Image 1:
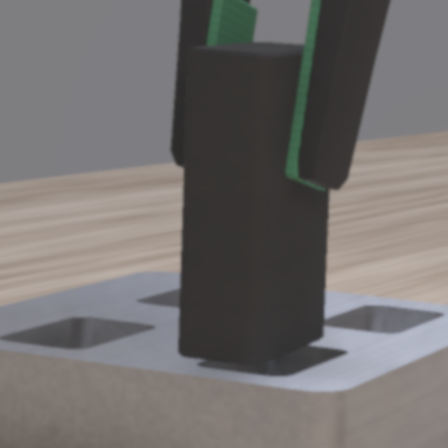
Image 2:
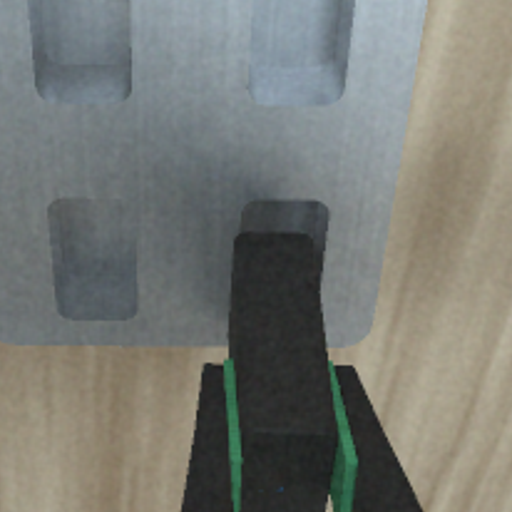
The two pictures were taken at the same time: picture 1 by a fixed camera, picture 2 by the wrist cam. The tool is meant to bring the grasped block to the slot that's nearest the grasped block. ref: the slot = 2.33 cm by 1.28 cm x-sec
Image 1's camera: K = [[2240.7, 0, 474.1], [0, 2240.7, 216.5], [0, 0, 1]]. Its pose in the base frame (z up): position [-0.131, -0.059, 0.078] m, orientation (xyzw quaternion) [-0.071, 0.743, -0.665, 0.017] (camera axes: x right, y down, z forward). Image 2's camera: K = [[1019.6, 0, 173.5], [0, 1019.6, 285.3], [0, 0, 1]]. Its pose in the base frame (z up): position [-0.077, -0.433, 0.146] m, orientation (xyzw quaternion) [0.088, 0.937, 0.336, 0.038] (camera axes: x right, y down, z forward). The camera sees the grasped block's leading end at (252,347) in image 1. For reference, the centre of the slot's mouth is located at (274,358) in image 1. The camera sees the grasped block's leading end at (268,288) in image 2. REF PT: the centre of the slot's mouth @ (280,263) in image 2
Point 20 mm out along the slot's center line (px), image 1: (283,203)
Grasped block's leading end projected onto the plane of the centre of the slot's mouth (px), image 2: (268,281)
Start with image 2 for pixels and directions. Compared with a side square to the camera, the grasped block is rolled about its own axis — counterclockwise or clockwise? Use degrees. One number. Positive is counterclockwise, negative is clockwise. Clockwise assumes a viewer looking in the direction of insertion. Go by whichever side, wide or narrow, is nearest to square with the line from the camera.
-7
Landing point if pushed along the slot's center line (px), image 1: (251,360)
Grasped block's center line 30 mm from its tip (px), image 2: (279,440)
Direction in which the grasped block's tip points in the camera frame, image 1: [-0.05, 0.99, 0.13]
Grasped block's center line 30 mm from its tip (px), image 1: (261,111)
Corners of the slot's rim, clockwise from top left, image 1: (189,365), (265,339), (354,350), (284,378)
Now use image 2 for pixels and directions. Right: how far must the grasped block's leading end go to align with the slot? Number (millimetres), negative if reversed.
+2
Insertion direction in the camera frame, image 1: [-0.07, 0.99, 0.11]
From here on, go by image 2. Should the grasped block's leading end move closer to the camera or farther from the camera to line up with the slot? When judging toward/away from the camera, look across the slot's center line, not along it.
Closer
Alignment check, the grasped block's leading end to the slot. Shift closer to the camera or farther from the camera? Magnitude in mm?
Closer, 3 mm
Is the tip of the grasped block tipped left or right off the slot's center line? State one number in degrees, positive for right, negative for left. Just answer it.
+1
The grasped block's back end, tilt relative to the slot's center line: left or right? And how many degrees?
Left, 1°
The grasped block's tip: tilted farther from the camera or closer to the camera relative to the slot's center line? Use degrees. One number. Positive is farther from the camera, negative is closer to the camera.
-1
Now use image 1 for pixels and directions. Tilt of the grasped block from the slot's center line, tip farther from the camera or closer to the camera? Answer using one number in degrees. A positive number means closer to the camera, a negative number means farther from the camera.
-1
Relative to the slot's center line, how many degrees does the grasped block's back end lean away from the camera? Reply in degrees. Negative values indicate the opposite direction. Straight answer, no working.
-1
